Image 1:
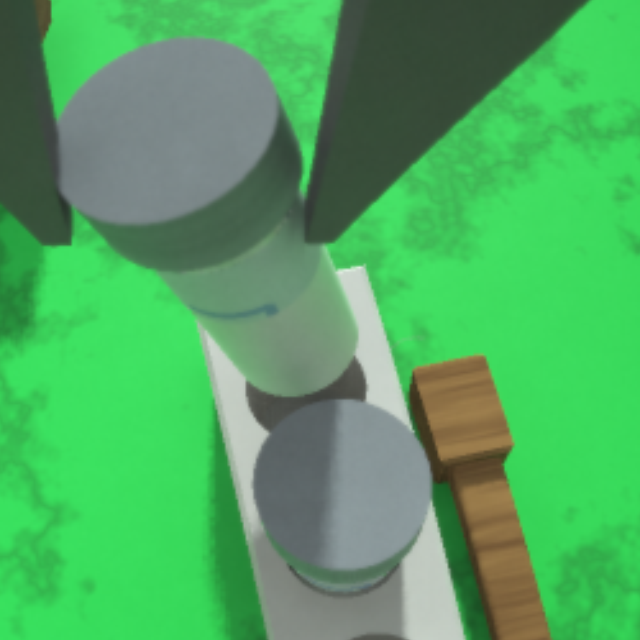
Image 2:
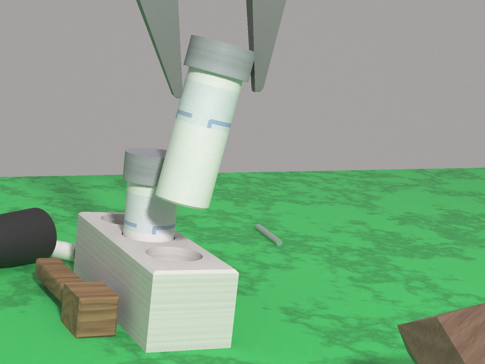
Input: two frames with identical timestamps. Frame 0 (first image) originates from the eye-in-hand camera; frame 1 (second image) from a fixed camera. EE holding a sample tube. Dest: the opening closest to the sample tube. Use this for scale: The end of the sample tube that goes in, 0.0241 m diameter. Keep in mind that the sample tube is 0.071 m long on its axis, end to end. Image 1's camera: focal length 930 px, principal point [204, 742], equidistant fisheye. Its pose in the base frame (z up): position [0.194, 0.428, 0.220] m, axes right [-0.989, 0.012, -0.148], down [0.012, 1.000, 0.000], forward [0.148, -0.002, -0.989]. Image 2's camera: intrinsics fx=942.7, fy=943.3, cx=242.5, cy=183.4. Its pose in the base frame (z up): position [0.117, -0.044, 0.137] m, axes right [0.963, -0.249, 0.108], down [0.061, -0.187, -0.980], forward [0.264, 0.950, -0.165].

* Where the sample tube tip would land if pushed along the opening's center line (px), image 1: [301, 384]
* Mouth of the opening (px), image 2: [174, 254]
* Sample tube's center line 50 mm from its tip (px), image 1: [213, 206]
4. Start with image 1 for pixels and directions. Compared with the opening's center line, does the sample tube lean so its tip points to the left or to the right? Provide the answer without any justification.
Right
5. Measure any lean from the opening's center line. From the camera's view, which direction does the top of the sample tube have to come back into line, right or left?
Right
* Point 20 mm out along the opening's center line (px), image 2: [178, 209]
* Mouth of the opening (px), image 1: [306, 387]
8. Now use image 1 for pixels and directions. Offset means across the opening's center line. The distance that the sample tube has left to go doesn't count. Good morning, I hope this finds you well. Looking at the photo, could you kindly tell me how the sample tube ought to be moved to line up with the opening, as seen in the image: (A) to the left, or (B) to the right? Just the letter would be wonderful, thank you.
B
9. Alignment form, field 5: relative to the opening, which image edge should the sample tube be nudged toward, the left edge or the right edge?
Right edge
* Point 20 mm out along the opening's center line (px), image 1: [301, 349]
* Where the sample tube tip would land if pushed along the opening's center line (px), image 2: [176, 254]
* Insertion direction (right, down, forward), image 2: [-0.11, 0.98, 0.16]
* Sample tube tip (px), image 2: [181, 202]
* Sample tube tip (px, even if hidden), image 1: [295, 339]
